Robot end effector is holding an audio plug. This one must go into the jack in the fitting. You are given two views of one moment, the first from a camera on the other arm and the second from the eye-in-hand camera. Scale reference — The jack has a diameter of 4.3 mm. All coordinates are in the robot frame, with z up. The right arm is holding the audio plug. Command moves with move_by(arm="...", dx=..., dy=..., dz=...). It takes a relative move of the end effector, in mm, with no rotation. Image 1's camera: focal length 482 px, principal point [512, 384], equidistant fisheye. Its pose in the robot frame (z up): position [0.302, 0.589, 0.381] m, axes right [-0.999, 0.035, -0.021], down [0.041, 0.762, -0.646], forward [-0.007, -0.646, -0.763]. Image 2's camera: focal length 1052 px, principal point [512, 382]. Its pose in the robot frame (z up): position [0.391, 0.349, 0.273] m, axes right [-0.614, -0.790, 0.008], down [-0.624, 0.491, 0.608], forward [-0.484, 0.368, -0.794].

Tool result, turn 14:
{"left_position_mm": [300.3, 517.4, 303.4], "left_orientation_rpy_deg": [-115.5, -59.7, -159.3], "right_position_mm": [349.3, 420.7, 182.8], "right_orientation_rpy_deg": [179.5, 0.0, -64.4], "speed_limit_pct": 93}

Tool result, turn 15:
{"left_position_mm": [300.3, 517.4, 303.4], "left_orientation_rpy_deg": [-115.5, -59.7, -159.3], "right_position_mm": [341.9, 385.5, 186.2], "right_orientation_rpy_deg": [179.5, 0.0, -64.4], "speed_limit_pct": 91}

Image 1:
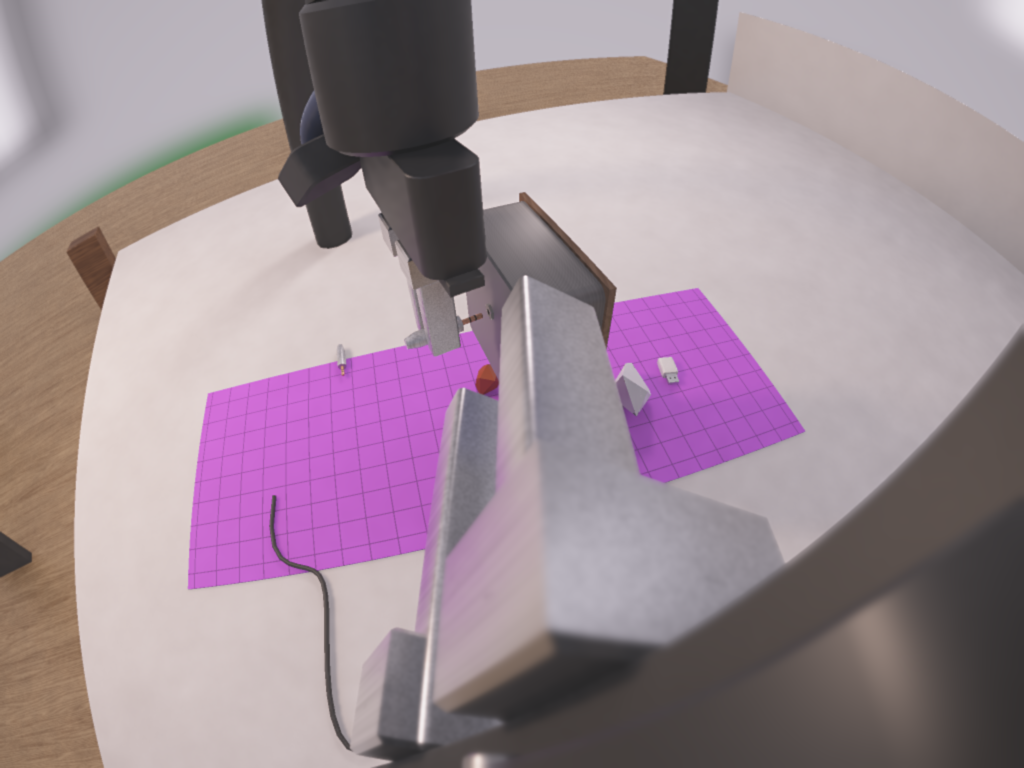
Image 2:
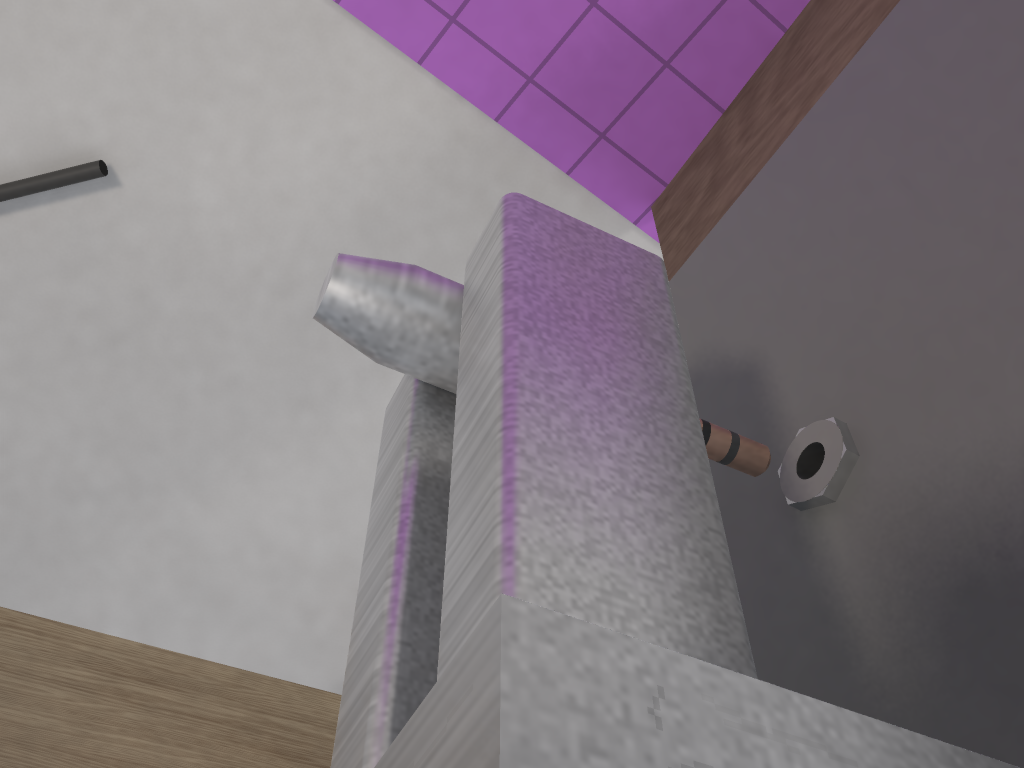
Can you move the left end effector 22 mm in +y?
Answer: move_by(arm="left", dx=0.0, dy=22.0, dz=0.0)
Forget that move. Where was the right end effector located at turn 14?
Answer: [349.3, 420.7, 182.8]
